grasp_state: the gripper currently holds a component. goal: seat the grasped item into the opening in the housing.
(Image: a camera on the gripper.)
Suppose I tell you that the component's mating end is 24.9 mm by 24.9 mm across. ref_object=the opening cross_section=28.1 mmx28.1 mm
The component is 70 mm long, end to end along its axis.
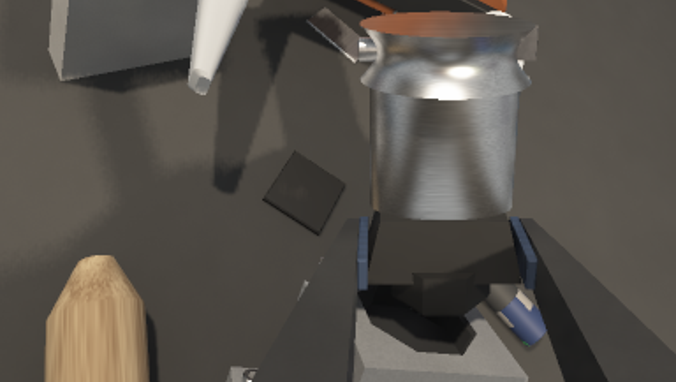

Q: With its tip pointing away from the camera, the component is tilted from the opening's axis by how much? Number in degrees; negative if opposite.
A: 11
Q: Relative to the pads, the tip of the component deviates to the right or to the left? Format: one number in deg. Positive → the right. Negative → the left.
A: 0
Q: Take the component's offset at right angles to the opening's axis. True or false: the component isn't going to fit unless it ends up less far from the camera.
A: True
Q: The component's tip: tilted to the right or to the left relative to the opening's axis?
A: right
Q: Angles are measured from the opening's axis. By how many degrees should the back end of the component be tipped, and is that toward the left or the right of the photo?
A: 16°, toward the right.
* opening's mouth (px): (416, 313)
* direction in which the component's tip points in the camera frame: [0.00, 0.96, 0.27]
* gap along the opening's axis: 7 mm
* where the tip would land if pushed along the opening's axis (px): (429, 309)
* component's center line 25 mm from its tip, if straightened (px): (470, 198)
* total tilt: 19°
